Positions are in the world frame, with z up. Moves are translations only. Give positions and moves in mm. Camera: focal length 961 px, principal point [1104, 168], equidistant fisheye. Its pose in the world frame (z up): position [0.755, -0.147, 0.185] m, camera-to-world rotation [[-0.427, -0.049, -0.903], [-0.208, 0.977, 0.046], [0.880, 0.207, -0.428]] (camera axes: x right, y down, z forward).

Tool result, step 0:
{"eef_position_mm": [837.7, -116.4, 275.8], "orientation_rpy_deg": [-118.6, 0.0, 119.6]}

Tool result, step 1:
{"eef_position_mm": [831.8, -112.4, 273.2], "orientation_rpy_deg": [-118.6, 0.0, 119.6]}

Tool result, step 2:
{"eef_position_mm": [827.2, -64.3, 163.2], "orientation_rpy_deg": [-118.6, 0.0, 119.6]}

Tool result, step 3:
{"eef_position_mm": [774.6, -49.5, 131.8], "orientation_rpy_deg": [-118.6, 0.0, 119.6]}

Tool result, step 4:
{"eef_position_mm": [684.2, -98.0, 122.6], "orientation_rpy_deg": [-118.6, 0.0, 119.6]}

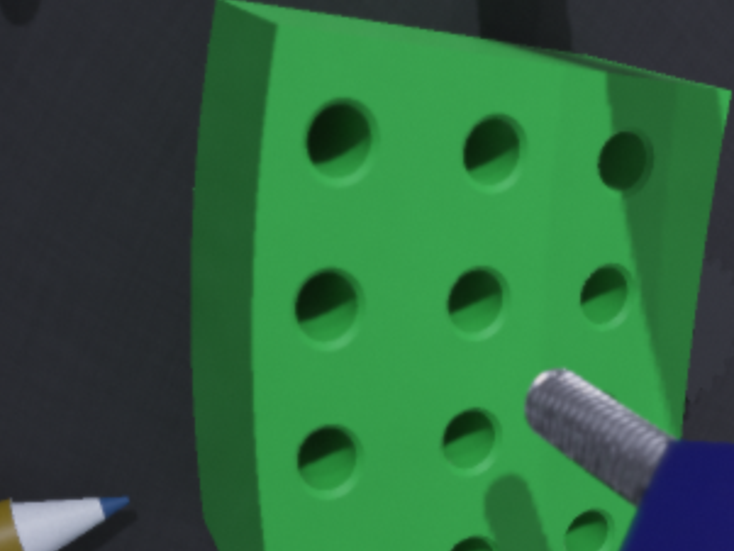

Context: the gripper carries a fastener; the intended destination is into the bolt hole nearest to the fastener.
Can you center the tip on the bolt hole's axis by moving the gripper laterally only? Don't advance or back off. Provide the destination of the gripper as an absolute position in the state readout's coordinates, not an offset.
[680.6, -102.0, 122.6]
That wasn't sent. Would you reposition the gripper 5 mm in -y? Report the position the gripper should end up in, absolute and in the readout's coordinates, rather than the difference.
[684.2, -103.0, 122.6]
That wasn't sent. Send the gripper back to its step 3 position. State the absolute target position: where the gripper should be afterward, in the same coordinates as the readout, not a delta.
[774.6, -49.5, 131.8]
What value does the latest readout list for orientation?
[-118.6, 0.0, 119.6]
